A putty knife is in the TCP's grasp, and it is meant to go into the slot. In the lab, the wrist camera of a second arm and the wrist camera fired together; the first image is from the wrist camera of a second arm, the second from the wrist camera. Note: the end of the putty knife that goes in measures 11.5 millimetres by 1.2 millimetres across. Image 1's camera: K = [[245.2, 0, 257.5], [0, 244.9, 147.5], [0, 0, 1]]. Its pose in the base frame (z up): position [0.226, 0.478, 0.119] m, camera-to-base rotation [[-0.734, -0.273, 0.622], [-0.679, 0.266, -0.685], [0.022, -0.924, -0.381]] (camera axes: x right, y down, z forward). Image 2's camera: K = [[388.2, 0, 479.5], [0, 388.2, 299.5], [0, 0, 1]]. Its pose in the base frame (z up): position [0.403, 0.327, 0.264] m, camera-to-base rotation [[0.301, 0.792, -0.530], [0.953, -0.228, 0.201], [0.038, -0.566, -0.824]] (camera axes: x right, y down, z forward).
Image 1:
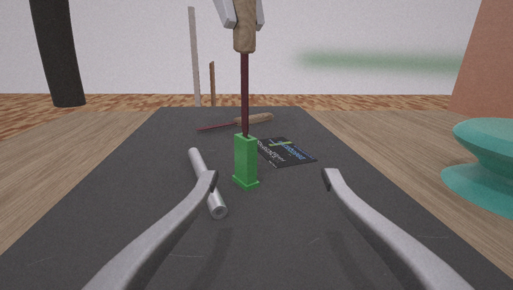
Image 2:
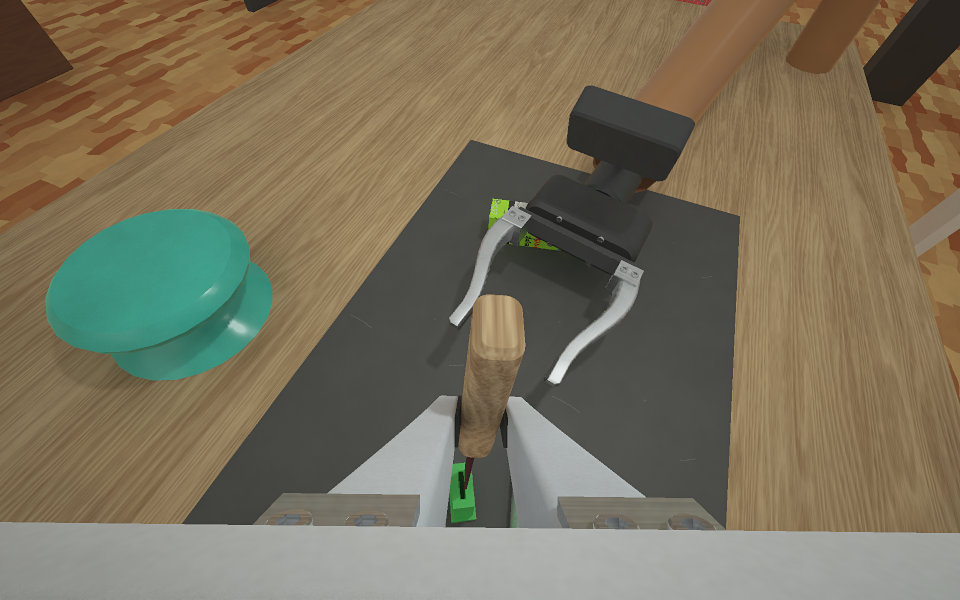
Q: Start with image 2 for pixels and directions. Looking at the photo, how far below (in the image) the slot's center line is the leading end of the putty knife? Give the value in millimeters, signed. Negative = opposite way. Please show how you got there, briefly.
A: Bottom at (464, 481), slot at (462, 484)
Gap along the axis ≈ 0.5 mm
Pushed straight in, it lands at (464, 481)
Its miss has a component of 3.3 px up in the image
Scale that way ≈ 2.13 px/mm
Offset = 3.3 / 2.13 = 1.5 mm
Answer: -1.5
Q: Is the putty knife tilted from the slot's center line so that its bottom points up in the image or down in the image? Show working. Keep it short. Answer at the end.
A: Bottom at (464, 481)
50 mm back along its center line: (471, 449)
If it were straight, that would be at (465, 459)
The difference has a component of 10.0 px up in the image
At about 2.56 px/mm, that's 10.0 / 2.56 = 3.9 mm
Its back end leans asin(3.9 / 50) = 4° that way, so its bottom points down in the image
Answer: down
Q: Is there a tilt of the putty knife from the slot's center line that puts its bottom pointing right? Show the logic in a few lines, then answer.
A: Bottom at (464, 481)
50 mm back along its center line: (471, 449)
If it were straight, that would be at (465, 459)
The difference has a component of 6.0 px right
At about 2.44 px/mm, that's 6.0 / 2.44 = 2.5 mm
Its back end leans asin(2.5 / 50) = 3° that way, so its bottom points left
Answer: no
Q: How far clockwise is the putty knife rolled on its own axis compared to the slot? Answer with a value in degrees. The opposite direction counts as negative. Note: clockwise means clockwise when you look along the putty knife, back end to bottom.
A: 7
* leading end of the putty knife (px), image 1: (245, 136)
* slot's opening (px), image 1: (245, 136)
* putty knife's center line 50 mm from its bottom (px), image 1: (244, 77)
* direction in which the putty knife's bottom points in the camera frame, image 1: [-0.02, 0.89, 0.46]
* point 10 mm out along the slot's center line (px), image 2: (462, 481)
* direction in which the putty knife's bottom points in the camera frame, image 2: [-0.09, 0.63, 0.77]
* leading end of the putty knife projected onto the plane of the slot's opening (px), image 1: (245, 137)
